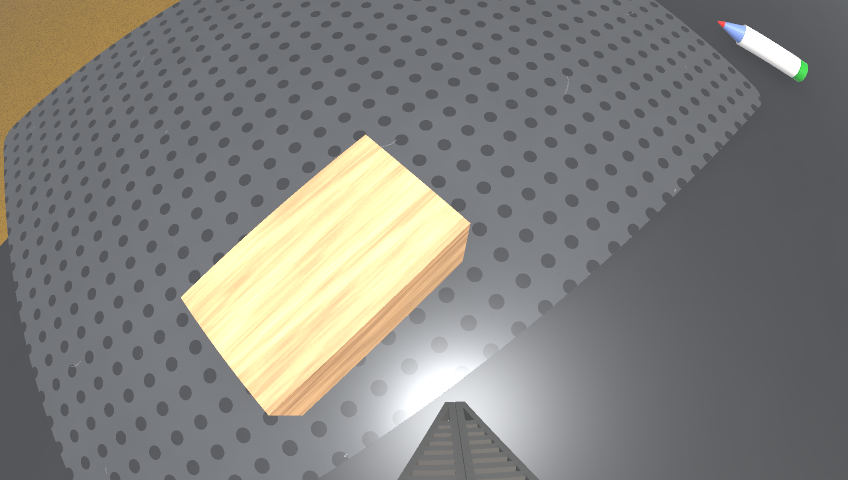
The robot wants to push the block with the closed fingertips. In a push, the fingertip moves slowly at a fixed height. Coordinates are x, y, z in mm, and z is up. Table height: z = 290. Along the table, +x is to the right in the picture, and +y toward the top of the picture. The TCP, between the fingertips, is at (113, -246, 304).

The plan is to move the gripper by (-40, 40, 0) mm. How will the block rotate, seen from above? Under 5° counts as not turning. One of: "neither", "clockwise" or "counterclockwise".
neither

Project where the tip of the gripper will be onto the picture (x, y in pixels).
(357, 308)

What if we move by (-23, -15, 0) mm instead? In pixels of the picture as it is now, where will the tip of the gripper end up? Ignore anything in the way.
(395, 442)
